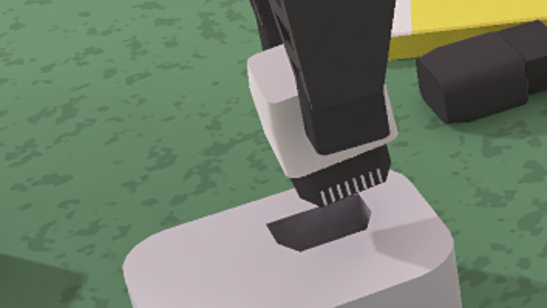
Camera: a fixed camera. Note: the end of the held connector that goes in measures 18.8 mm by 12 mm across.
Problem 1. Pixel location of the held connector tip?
x=344, y=177

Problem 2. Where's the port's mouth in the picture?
x=322, y=224

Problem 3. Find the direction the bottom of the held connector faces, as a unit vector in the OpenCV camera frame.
[0.11, 0.75, 0.65]

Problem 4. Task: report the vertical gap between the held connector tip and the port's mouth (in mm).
10.0 mm

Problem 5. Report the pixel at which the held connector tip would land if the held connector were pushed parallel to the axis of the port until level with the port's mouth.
x=351, y=219

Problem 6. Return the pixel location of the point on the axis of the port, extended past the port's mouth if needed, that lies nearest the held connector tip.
x=314, y=182

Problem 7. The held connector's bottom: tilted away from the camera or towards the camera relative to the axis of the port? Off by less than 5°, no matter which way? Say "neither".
away

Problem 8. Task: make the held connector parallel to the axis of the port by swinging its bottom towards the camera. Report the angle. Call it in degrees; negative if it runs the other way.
8.1

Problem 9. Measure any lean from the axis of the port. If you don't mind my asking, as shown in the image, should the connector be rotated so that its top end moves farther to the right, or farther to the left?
Its top end should move 5.1° farther to the right.

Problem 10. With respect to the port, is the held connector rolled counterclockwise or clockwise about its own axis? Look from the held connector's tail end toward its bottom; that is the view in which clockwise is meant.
clockwise

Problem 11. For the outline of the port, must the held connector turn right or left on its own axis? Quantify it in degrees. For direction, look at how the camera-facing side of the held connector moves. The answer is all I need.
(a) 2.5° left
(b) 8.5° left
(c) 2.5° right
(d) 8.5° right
c
